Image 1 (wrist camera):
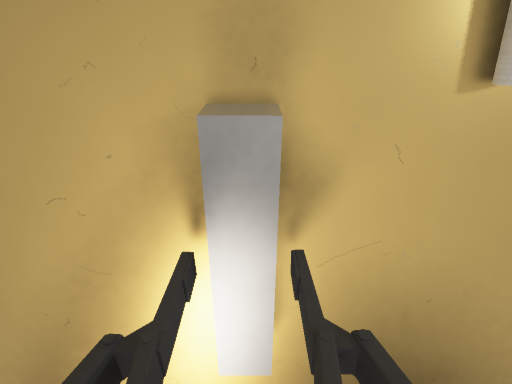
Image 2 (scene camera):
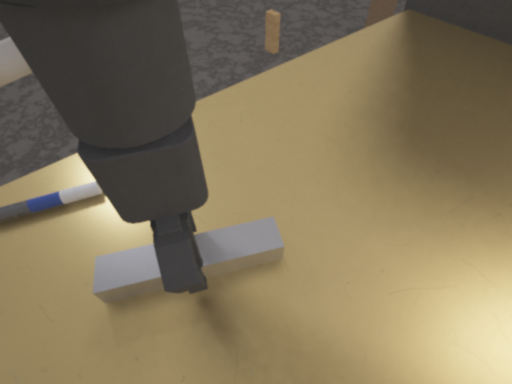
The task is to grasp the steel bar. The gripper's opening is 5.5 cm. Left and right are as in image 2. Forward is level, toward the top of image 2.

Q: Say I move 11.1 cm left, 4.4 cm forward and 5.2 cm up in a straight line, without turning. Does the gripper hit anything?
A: Yes.
